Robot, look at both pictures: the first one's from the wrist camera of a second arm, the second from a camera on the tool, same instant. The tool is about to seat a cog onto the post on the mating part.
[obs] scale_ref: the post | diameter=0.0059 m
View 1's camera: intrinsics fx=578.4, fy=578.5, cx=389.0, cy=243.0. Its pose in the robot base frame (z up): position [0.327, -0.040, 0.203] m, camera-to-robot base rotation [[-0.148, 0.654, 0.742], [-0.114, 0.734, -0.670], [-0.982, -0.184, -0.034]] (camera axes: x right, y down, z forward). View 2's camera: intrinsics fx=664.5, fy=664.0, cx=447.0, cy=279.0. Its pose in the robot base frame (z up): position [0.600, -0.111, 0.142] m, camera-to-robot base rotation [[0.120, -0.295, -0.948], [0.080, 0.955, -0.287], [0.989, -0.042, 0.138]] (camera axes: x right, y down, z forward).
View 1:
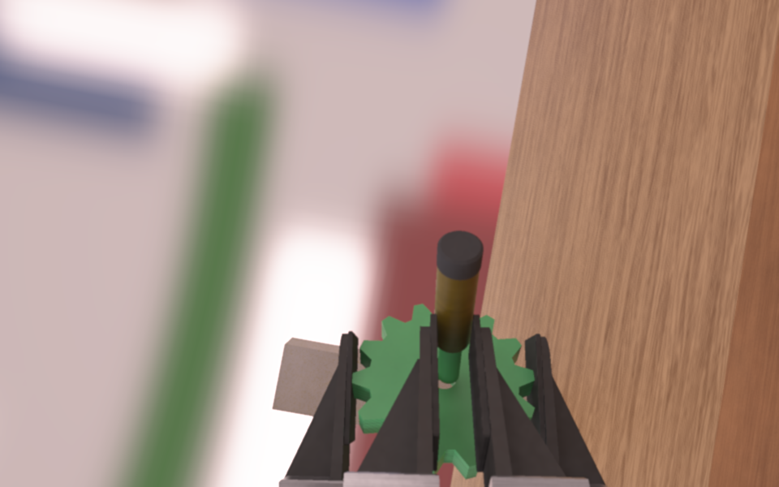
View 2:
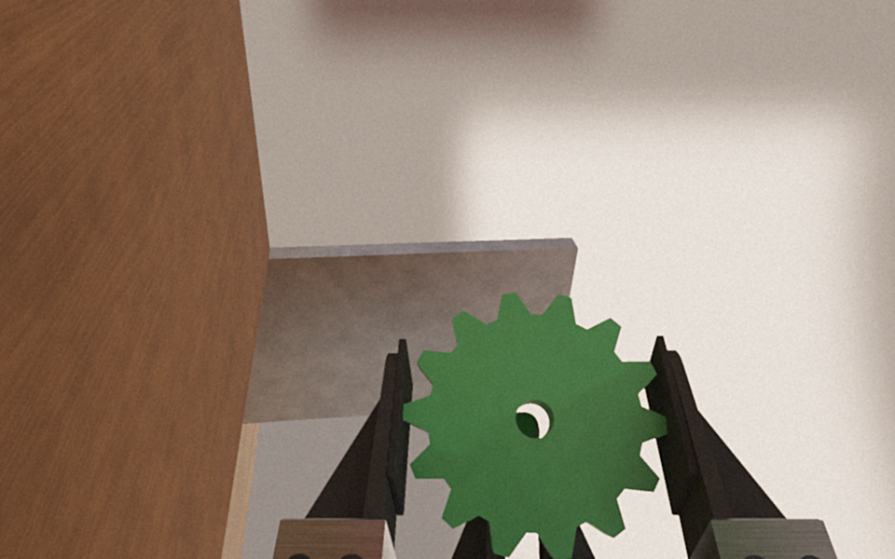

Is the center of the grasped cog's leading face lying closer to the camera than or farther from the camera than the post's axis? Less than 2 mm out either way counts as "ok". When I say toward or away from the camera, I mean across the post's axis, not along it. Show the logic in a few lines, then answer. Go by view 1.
Leading end at (443, 376), post at (448, 374)
Gap along the axis ≈ 2.5 mm
Pushed straight on, it lands at (444, 371)
Its miss has a component of 1.7 px farther from the camera
Scale that way ≈ 3.27 px/mm
Offset = 1.7 / 3.27 = 0.5 mm
So: ok
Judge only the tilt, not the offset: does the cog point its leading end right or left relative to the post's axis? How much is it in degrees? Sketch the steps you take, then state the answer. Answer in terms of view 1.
Leading end at (443, 376)
10 mm back along its center line: (441, 394)
If it were straight, that would be at (442, 394)
The difference has a component of 1.1 px left
At about 3.51 px/mm, that's 1.1 / 3.51 = 0.3 mm
Its tail end leans asin(0.3 / 10) = 2° that way, so its leading end points right
So: Right, 2°
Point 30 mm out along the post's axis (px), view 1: (443, 423)
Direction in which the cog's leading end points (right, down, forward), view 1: [0.01, -0.68, -0.74]
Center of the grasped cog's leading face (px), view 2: (530, 422)
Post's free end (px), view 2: (524, 426)
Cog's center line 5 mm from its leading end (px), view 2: (533, 420)
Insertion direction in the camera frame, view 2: [0.05, 0.28, 0.96]
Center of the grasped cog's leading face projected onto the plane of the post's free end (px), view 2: (529, 423)
